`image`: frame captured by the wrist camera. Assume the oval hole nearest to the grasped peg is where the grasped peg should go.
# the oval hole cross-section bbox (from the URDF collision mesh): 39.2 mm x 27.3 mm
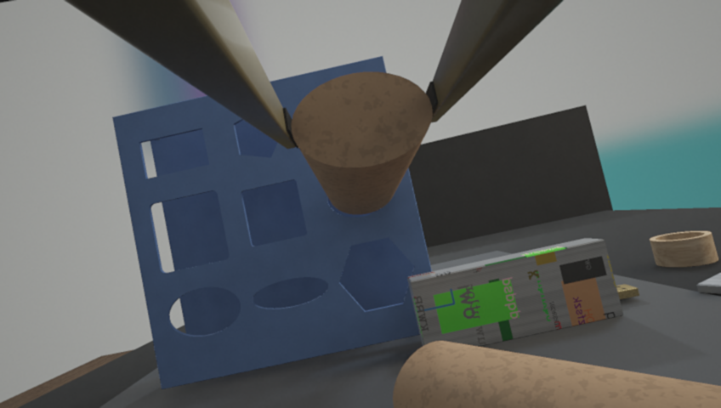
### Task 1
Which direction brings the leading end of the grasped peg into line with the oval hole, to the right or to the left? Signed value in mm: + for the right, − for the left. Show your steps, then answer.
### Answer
Tip at (361, 191), oval hole at (359, 194)
Gap along the axis ≈ 7.7 mm
Pushed straight in, it lands at (362, 192)
Its miss has a component of 3.1 px to the right
Scale that way ≈ 1.66 px/mm
Offset = 3.1 / 1.66 = 1.9 mm
Answer: -1.9
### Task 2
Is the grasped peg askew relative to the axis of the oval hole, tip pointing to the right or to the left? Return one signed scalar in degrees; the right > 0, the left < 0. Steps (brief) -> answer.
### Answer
Tip at (361, 191)
50 mm back along its center line: (361, 172)
If it were straight, that would be at (359, 182)
The difference has a component of 2.9 px to the right
At about 2.25 px/mm, that's 2.9 / 2.25 = 1.3 mm
Its tail end leans asin(1.3 / 50) = 1° that way, so its tip points to the left
Answer: -1
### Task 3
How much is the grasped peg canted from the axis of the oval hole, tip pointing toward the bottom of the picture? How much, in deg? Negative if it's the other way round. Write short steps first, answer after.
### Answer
Tip at (361, 191)
50 mm back along its center line: (361, 172)
If it were straight, that would be at (359, 182)
The difference has a component of 9.6 px toward the top of the picture
At about 2.24 px/mm, that's 9.6 / 2.24 = 4.3 mm
Its tail end leans asin(4.3 / 50) = 5° that way, so its tip points toward the bottom of the picture
Answer: 5
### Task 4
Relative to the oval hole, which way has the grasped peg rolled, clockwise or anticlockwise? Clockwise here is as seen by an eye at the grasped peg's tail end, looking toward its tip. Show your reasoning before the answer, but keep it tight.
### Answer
Across its tip, its midline runs from (329, 197) to (393, 185)
Matched to the oval hole, that would run from (329, 198) to (393, 184)
So it's rolled about 2° clockwise
Answer: clockwise
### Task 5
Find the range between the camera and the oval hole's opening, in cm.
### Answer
22.0 cm
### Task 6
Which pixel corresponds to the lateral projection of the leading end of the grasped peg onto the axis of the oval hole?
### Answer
(358, 193)
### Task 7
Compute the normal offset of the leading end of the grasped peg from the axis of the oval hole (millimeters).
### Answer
2.0 mm
